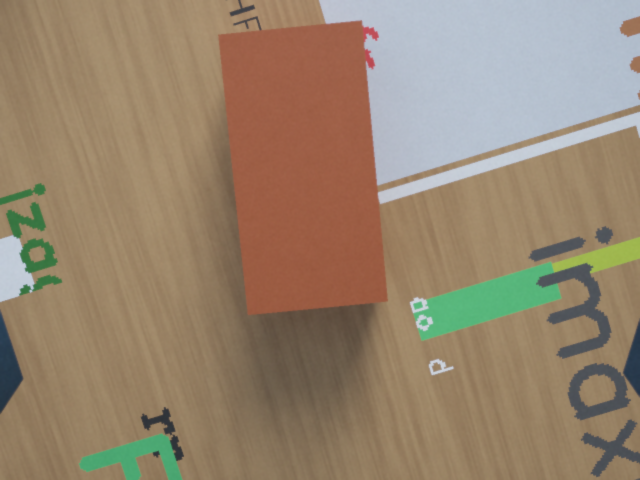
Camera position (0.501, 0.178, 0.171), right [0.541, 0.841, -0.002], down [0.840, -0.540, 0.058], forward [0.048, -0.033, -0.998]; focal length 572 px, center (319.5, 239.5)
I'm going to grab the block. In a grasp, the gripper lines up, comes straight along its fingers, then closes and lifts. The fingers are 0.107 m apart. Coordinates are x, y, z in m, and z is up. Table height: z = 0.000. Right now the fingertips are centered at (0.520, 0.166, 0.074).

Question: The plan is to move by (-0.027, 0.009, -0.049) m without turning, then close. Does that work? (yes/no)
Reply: no

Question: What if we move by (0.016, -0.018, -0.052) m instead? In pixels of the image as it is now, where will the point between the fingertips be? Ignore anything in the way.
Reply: (297, 379)
